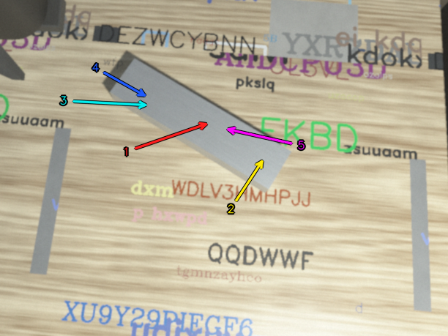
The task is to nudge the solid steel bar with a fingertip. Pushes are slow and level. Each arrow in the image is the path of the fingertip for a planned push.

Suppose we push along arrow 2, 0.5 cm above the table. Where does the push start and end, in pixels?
From [236, 200] to [262, 161]

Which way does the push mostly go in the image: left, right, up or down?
up

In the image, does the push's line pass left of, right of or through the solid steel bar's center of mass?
Right of it

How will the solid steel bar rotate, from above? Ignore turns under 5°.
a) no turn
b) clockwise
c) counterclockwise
c
